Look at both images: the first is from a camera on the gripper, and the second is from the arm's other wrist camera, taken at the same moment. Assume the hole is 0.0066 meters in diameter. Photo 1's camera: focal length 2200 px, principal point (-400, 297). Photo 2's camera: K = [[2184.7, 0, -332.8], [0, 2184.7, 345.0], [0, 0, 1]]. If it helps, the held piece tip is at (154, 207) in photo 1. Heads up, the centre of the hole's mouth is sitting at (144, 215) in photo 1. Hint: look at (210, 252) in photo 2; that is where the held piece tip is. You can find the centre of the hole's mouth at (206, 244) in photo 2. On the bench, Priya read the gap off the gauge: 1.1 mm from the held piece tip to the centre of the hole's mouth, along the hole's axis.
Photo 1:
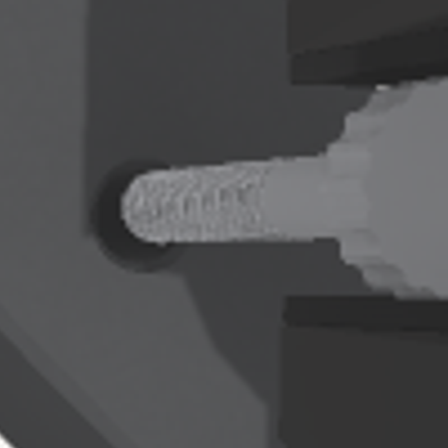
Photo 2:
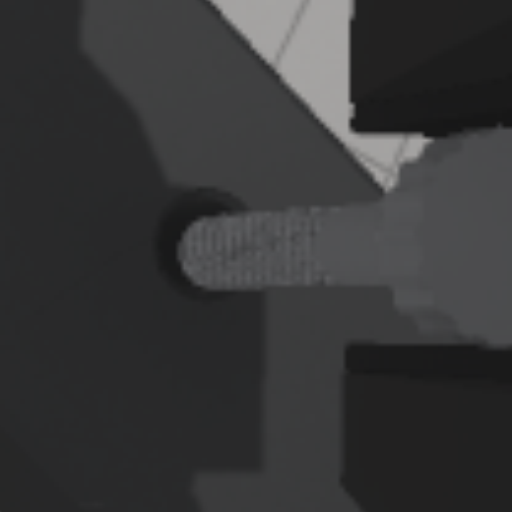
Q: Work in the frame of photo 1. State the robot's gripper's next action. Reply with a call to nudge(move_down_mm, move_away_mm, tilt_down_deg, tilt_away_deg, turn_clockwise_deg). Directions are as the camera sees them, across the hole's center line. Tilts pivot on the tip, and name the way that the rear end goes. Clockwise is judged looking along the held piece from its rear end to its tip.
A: nudge(0.5, -0.3, 0, 0, 0)

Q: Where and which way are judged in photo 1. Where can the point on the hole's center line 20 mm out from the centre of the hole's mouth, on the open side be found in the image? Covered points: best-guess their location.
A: (291, 208)

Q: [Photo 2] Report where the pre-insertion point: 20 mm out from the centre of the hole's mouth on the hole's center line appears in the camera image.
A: (353, 235)

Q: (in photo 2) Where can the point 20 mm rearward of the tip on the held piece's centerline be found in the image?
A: (359, 244)

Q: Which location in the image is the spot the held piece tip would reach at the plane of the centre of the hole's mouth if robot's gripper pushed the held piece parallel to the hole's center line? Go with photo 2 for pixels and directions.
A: (203, 252)

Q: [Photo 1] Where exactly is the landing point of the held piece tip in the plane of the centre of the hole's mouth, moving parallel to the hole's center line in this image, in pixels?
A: (147, 207)
